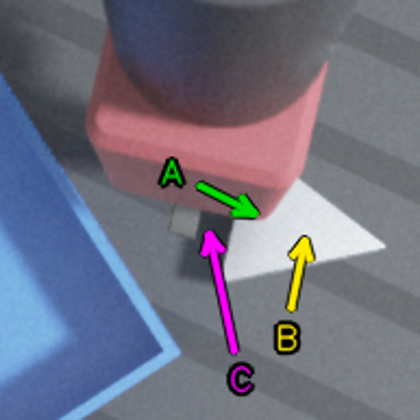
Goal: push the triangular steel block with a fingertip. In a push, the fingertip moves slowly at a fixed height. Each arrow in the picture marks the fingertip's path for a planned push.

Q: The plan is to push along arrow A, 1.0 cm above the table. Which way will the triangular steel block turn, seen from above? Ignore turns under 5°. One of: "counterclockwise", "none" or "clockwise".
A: none
